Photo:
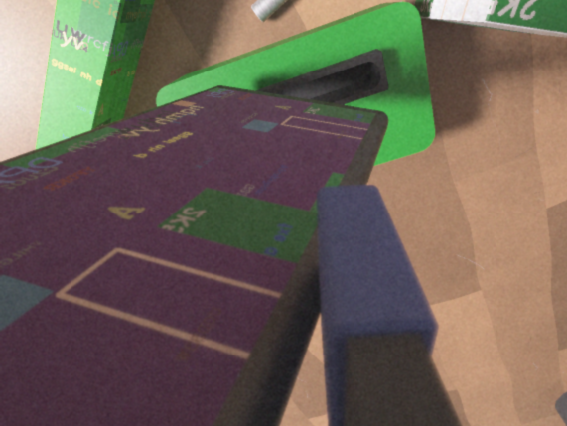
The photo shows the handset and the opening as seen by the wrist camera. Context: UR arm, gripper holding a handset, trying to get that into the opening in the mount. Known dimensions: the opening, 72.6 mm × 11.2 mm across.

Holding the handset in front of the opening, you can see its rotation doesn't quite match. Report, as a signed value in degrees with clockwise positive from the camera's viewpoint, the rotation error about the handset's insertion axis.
+22 degrees

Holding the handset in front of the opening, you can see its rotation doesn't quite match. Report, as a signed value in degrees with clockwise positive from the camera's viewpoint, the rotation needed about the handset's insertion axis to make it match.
-22 degrees

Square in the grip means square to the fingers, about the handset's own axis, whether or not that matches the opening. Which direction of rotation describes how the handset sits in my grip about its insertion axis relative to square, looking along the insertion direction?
Clockwise

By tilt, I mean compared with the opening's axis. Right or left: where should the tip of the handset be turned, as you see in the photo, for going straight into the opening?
left

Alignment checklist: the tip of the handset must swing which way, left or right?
left
